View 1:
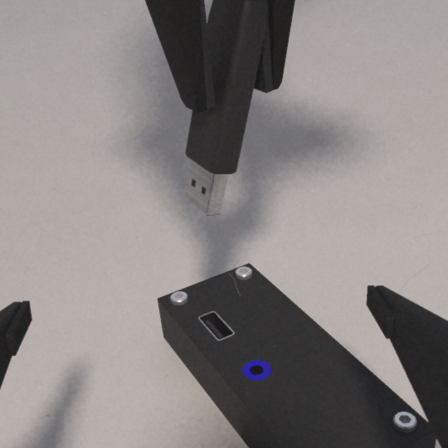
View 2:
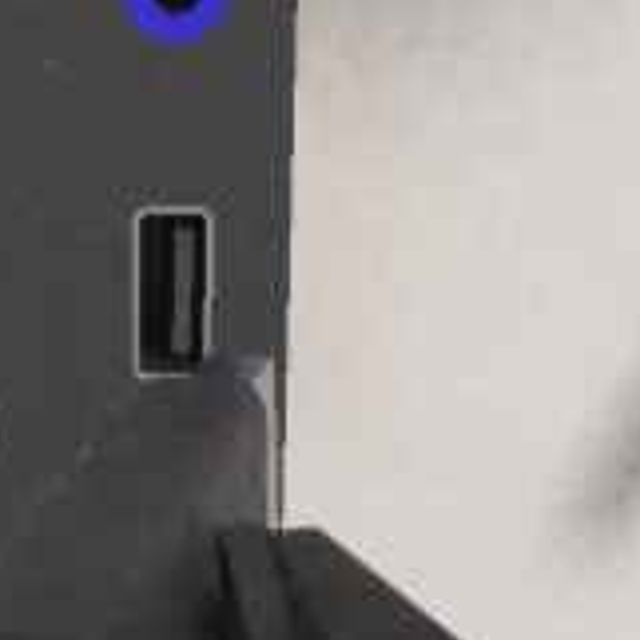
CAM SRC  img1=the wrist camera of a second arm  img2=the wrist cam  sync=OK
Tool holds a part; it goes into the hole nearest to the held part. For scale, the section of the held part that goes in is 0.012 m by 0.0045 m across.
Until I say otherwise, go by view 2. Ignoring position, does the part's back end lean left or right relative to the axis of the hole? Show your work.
Tip at [241, 448]
30 mm back along its center line: [132, 611]
If it were straight, that would be at [305, 619]
The difference has a component of 170.7 px left
At about 19.27 px/mm, that's 170.7 / 19.27 = 8.9 mm
Its back end leans asin(8.9 / 30) = 17° that way, so its tip points right
Answer: left
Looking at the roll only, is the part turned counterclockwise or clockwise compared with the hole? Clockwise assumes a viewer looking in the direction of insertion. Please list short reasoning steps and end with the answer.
Across its tip, its midline runs from [205, 447] to [276, 449]
Matched to the hole, that would run from [205, 445] to [276, 451]
So it's rolled about 3° counterclockwise
Answer: counterclockwise
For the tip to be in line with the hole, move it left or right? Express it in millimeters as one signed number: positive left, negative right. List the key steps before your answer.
Tip at [241, 448], hole at [172, 293]
Gap along the axis ≈ 41.8 mm
Pushed straight in, it lands at [180, 288]
Its miss has a component of 8.3 px right
Scale that way ≈ 12.95 px/mm
Offset = 8.3 / 12.95 = 0.6 mm
Answer: 0.6
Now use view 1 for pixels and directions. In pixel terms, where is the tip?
[202, 206]
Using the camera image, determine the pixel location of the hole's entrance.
[216, 325]
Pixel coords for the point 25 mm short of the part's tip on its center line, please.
[219, 114]
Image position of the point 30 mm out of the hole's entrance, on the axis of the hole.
[207, 242]
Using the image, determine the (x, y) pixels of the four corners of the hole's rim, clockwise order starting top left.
[199, 317], [213, 311], [233, 333], [218, 340]
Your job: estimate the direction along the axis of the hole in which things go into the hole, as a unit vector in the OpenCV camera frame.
[0.09, 0.83, 0.56]
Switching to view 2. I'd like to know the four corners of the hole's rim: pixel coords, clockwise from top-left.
[139, 213], [207, 213], [204, 372], [138, 373]
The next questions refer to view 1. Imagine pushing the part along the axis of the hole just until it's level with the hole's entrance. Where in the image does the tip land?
[215, 327]
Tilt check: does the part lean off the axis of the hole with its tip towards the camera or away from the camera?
towards
